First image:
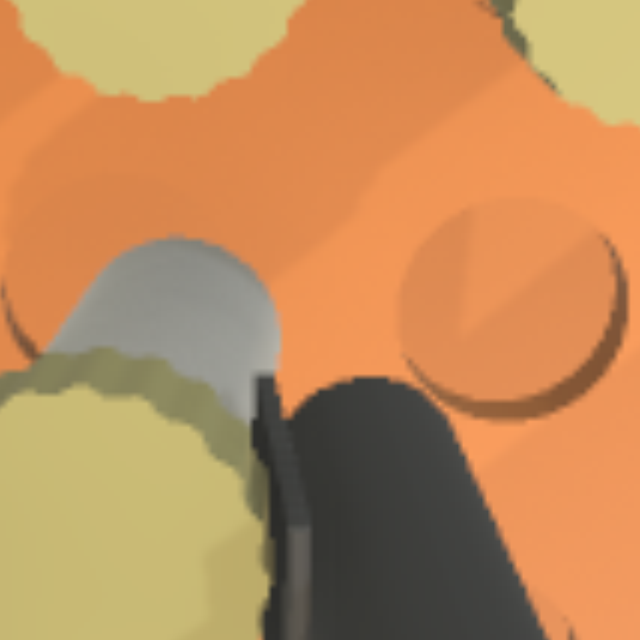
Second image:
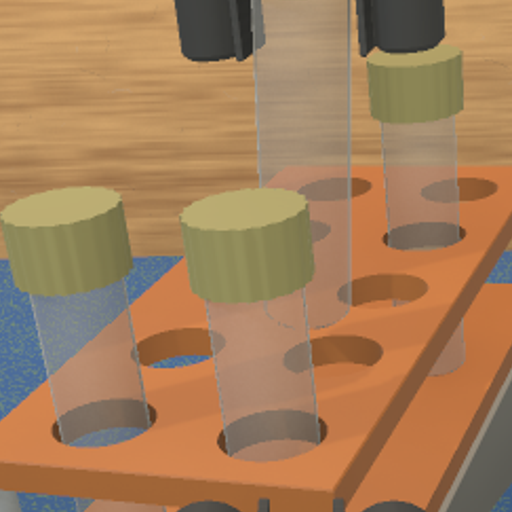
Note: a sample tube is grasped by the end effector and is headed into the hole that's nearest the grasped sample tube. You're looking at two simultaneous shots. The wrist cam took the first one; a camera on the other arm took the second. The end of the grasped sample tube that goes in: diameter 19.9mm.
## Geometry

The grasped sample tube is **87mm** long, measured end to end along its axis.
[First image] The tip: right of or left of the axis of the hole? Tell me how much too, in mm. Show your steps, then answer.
Tip at (178, 337), hole at (117, 288)
Gap along the axis ≈ 10.1 mm
Pushed straight in, it lands at (175, 310)
Its miss has a component of 58.0 px right
Scale that way ≈ 9.92 px/mm
Offset = 58.0 / 9.92 = 5.8 mm
Answer: Right, 5.8 mm

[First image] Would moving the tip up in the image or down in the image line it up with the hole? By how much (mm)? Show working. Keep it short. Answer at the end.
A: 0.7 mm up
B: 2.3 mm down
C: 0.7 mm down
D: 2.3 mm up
Tip at (178, 337), hole at (117, 288)
Gap along the axis ≈ 10.1 mm
Pushed straight in, it lands at (175, 310)
Its miss has a component of 22.5 px down in the image
Scale that way ≈ 9.63 px/mm
Offset = 22.5 / 9.63 = 2.3 mm
Answer: D

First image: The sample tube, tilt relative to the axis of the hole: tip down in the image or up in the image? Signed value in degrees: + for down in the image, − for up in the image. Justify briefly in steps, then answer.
Tip at (178, 337)
50 mm back along its center line: (130, 449)
If it were straight, that would be at (200, 507)
The difference has a component of 55.5 px up in the image
At about 12.1 px/mm, that's 55.5 / 12.1 = 4.6 mm
Its tail end leans asin(4.6 / 50) = 5° that way, so its tip points down in the image
Answer: 5

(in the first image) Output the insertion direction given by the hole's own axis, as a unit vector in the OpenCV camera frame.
[0.00, -0.32, 0.95]

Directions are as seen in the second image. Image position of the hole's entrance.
(332, 355)

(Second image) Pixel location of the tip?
(307, 310)

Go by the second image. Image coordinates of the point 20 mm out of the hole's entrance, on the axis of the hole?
(325, 273)

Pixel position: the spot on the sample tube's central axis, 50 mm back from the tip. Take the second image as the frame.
(302, 95)

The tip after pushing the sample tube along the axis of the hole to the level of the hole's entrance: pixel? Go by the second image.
(311, 350)
